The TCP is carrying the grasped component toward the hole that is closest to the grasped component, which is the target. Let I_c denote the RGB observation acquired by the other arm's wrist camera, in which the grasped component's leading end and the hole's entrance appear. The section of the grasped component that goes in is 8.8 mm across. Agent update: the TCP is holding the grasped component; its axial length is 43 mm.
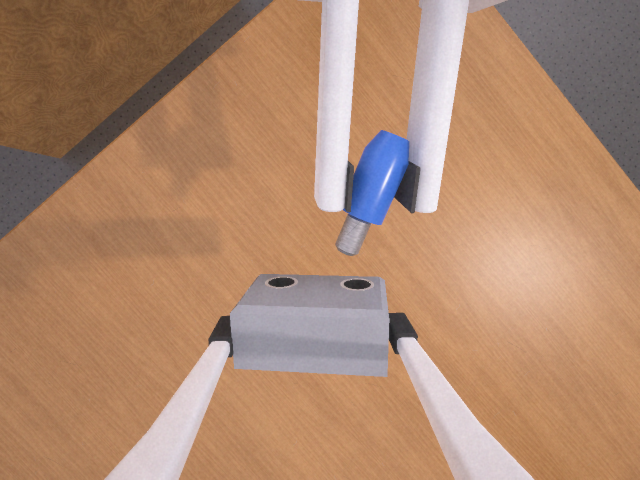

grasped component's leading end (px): (345, 252)
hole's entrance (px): (357, 284)
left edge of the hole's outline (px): (343, 284)
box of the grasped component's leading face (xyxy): [337, 248, 353, 256]
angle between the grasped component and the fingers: 20°
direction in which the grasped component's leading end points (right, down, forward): [-0.37, 0.90, 0.24]
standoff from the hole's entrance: 11.5 mm
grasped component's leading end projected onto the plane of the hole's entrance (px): (345, 282)
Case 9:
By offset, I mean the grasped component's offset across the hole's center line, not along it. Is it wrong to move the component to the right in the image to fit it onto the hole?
No
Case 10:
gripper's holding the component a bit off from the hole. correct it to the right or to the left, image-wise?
to the right
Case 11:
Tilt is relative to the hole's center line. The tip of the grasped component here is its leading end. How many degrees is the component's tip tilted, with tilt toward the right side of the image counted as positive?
-22°
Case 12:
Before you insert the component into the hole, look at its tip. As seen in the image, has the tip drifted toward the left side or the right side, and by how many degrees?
The left side, 22 degrees
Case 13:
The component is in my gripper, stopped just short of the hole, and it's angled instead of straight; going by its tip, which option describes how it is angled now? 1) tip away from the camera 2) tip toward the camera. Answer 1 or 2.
2
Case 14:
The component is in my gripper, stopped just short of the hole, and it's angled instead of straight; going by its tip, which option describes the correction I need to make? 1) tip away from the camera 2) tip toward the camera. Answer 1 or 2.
1
